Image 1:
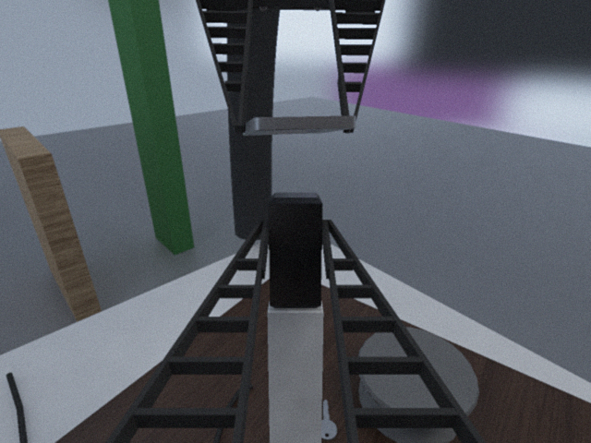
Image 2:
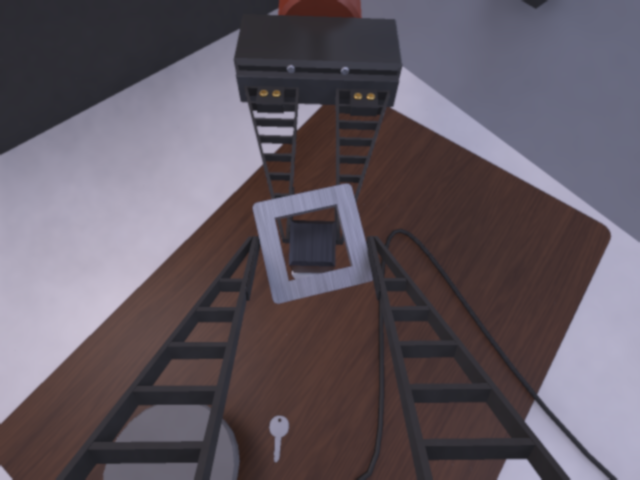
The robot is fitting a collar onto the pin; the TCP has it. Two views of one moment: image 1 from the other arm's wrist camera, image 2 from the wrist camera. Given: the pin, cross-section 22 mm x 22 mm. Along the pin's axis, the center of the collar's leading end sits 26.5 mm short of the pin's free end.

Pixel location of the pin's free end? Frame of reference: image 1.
[295, 194]

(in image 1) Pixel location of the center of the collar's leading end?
[294, 132]

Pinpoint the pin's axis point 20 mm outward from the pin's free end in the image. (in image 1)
[295, 147]

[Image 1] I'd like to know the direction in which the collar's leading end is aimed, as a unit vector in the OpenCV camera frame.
[0.04, 0.98, 0.20]

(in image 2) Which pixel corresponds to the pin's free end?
[312, 242]

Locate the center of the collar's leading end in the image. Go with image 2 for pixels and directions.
[312, 243]

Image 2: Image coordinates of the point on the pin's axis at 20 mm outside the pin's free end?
[312, 235]

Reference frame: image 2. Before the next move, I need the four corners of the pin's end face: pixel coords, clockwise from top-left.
[294, 223], [332, 224], [331, 261], [292, 260]

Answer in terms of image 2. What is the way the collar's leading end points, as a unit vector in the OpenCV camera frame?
[-0.06, 0.16, 0.99]

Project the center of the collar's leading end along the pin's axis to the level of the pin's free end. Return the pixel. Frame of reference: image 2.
[312, 252]

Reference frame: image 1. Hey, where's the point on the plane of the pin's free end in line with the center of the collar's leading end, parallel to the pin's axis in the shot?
[294, 193]

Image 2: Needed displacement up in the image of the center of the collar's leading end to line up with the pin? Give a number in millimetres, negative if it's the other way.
+4.6

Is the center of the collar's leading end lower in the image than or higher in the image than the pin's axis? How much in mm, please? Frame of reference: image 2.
4.6 mm lower

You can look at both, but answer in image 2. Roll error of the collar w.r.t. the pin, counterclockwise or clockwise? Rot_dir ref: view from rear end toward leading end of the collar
counterclockwise

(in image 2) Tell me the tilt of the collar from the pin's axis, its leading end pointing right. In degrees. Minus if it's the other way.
-2

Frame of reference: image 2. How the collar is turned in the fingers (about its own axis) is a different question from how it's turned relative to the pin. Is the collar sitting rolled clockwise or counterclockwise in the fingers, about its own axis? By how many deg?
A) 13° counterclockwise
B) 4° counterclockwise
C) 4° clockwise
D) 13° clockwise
A
